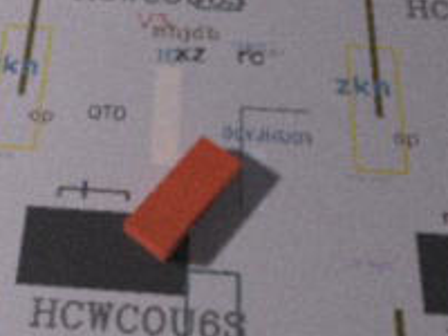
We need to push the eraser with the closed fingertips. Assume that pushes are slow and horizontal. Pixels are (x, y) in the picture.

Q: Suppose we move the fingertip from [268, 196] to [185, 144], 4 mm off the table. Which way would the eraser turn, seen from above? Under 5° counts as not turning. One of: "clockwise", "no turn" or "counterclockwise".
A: counterclockwise
